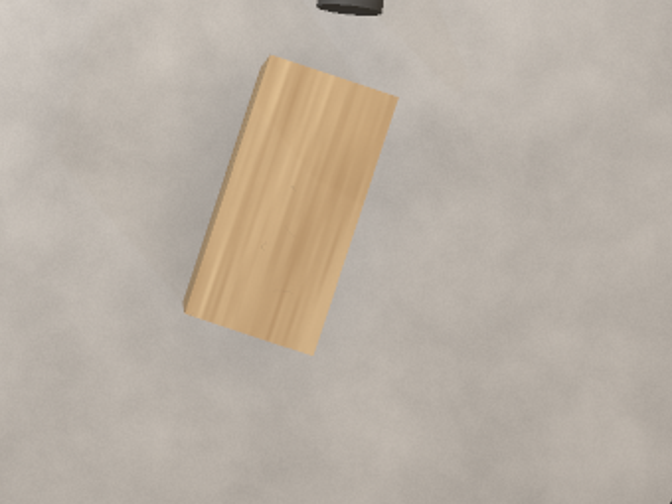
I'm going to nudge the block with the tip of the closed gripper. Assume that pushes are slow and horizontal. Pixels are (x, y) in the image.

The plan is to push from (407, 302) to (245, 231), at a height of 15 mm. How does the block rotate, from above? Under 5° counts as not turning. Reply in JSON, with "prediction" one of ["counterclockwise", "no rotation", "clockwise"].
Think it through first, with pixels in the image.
In the image, it goes mostly left.
The center of mass is at (285, 205).
The push's line passes below the center of mass.
Pushing left, below the center of mass, turns it clockwise.
Answer: {"prediction": "clockwise"}
